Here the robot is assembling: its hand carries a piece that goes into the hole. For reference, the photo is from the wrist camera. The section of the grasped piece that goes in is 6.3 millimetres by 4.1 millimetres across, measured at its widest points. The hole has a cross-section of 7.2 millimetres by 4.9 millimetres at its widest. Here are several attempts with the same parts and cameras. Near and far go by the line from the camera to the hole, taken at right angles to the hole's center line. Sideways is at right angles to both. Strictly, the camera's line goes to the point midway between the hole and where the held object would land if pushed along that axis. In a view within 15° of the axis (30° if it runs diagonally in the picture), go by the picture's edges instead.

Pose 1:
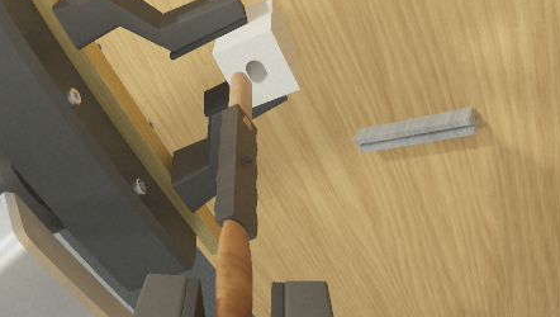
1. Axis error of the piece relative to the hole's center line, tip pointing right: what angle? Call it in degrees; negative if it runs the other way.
-3
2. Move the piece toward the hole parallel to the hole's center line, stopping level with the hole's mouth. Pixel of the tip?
(244, 63)

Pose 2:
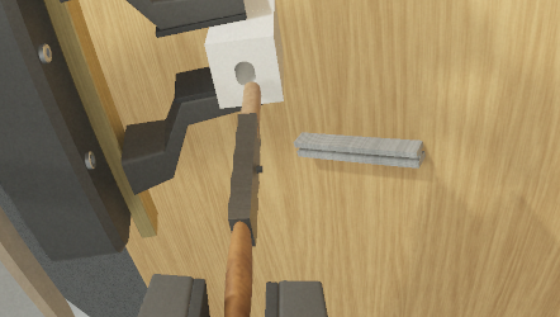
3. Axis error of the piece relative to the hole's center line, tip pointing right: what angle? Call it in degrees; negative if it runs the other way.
0
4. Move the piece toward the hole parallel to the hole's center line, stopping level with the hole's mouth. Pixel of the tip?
(253, 86)

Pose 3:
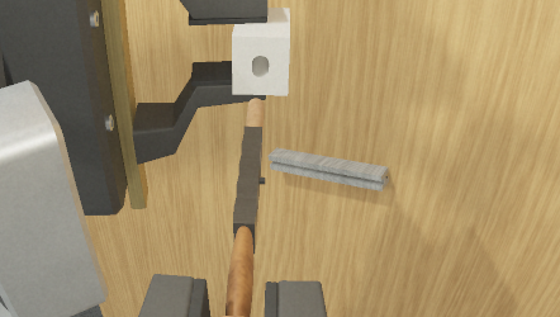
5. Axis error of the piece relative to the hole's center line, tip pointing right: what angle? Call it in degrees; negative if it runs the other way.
0
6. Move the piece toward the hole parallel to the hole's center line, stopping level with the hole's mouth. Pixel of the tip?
(260, 66)

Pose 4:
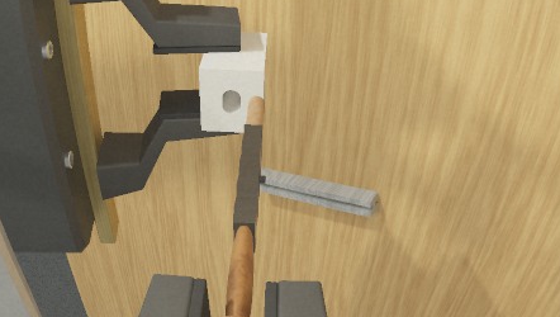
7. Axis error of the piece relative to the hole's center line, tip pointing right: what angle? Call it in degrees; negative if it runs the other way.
0
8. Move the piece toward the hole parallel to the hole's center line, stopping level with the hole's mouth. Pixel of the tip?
(257, 95)

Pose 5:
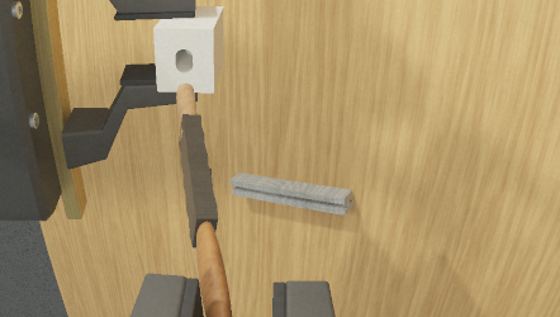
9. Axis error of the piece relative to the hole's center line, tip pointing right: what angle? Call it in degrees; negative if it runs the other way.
-16
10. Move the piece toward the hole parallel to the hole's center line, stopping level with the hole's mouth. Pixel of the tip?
(196, 67)

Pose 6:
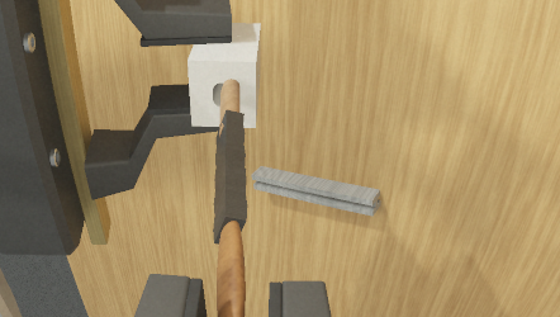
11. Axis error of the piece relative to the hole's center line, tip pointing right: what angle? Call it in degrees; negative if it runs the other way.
-6
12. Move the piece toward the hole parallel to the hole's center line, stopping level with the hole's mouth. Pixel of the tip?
(230, 87)

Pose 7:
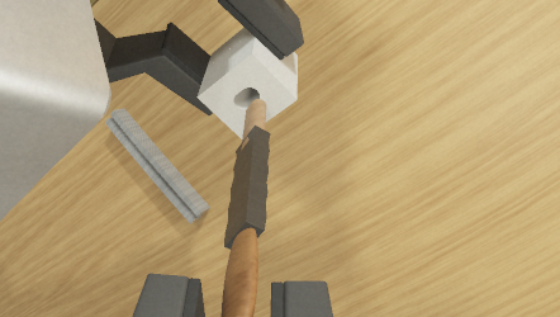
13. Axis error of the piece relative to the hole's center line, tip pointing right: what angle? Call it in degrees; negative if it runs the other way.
-1
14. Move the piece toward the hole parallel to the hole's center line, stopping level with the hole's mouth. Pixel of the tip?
(256, 108)

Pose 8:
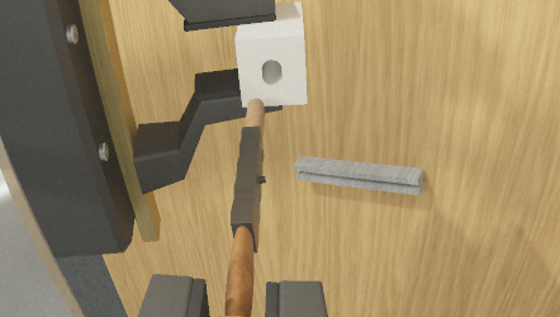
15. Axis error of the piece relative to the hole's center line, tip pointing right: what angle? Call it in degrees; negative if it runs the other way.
0
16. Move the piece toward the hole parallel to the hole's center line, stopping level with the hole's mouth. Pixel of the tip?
(256, 103)
